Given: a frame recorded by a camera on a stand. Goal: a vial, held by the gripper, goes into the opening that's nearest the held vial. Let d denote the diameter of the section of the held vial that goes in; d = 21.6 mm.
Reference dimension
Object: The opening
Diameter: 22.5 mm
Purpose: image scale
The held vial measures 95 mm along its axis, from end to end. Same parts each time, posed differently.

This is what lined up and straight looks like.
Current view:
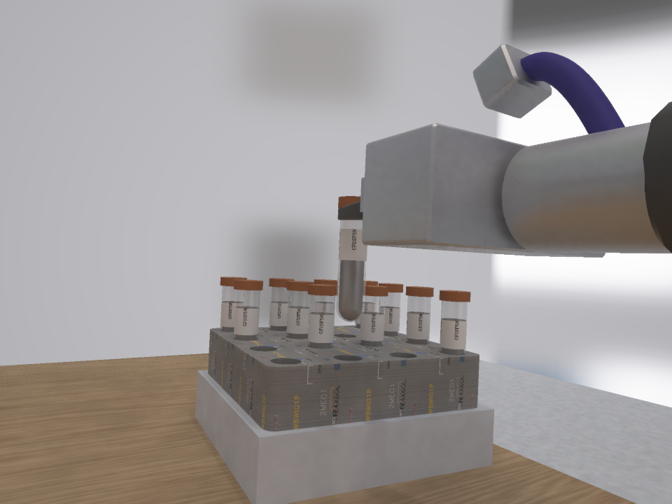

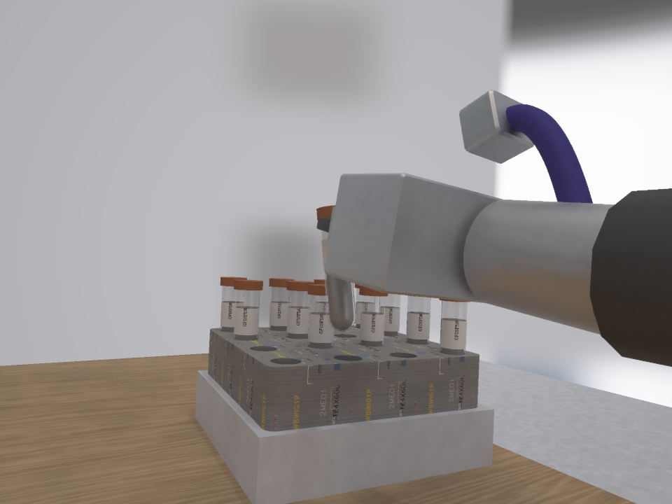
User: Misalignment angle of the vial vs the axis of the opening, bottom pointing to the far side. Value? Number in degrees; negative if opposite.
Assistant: -3.3

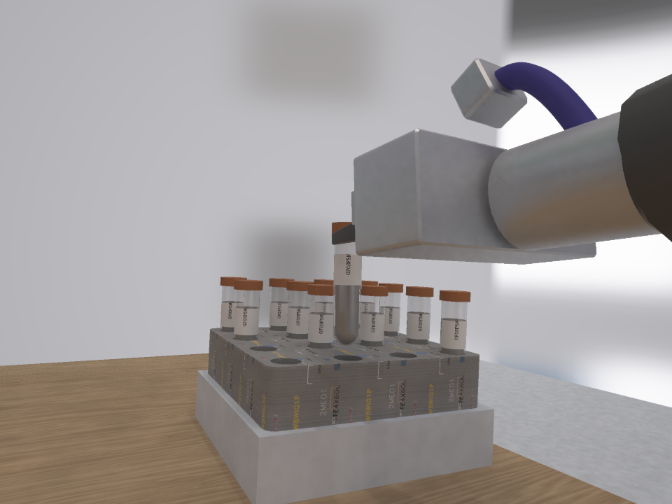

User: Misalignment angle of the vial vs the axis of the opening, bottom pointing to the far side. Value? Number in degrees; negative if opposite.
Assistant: -0.4

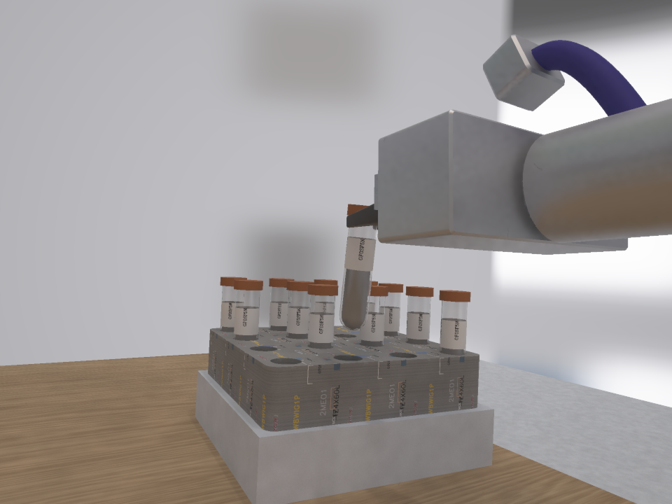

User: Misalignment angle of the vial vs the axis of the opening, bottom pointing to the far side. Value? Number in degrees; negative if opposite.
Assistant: 5.1

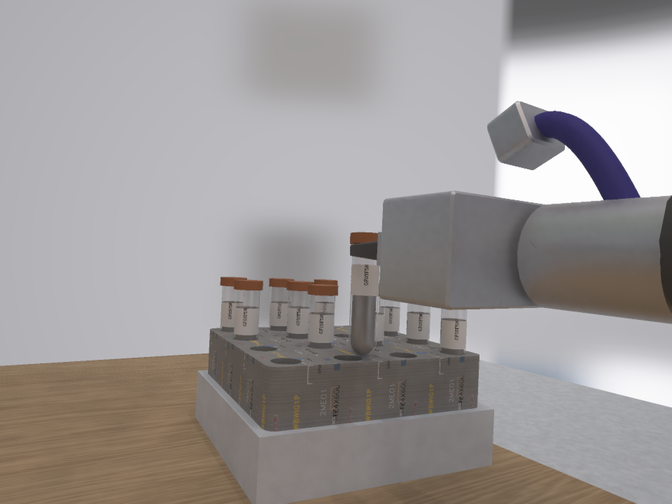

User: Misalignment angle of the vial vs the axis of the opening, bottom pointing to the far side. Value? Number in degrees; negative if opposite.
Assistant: -2.5
